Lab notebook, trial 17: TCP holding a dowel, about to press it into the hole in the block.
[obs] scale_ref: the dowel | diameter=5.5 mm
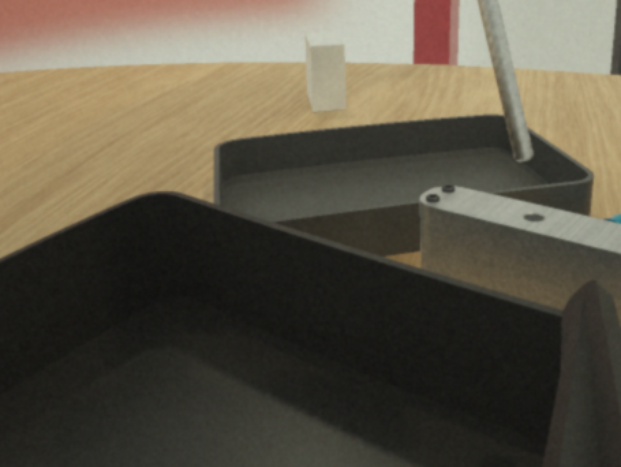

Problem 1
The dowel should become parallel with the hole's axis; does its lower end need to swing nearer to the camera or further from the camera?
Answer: further
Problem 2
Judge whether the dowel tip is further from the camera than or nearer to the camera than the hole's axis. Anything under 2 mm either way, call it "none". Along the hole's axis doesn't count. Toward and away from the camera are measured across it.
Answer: nearer
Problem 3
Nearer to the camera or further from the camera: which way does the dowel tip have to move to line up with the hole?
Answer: further
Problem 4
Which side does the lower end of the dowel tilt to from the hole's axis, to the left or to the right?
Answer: right
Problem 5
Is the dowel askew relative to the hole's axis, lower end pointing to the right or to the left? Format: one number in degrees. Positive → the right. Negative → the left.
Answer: 16
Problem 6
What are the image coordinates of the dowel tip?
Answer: (524, 159)
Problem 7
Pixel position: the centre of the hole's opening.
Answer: (533, 216)
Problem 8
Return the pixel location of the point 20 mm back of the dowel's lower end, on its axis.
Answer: (508, 89)
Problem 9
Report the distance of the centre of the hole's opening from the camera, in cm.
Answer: 20.2 cm
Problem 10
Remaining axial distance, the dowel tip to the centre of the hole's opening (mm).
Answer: 19.9 mm
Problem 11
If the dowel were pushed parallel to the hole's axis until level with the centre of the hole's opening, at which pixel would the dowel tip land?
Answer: (521, 225)
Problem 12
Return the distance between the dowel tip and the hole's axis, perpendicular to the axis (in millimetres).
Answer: 7.2
